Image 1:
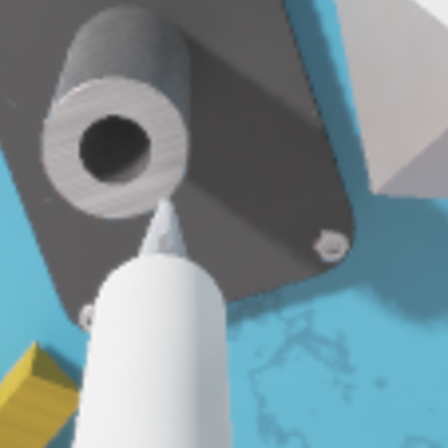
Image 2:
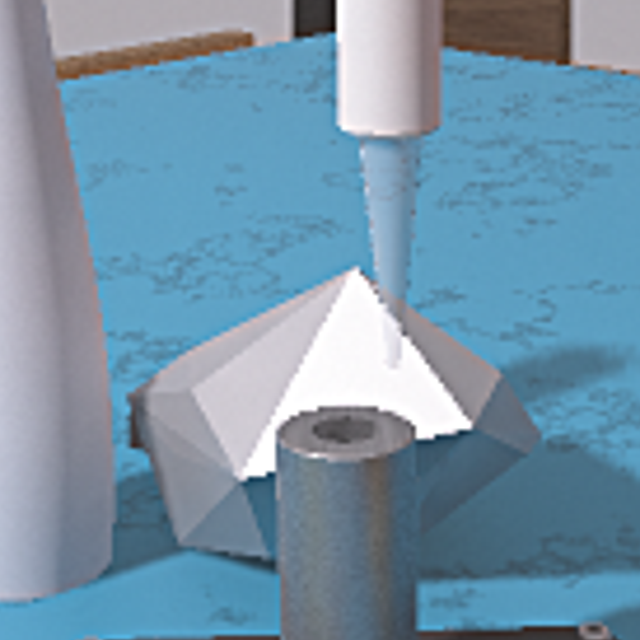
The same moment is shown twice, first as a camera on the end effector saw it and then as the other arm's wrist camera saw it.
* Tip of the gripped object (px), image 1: [166, 205]
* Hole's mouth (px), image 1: [115, 150]
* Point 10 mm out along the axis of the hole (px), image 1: [111, 171]
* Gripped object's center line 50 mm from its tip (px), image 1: [158, 356]
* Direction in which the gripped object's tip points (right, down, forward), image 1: [0.02, -0.27, 0.96]
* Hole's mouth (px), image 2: [345, 429]
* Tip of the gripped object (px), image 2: [393, 367]
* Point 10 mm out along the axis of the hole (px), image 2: [344, 368]
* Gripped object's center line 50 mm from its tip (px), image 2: [389, 49]
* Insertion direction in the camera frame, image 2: [0.03, 0.97, 0.26]
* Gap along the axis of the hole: 8.0 mm
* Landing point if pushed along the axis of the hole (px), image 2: [394, 415]
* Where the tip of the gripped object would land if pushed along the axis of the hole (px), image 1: [167, 187]

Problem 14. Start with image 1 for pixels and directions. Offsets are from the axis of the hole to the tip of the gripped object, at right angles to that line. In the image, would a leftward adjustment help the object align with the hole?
Yes

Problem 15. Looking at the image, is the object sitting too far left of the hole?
No

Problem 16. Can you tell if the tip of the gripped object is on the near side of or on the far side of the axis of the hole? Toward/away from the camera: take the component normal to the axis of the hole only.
Far side

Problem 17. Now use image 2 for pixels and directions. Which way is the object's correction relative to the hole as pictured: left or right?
Left

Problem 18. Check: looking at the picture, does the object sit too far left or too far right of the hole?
Too far right
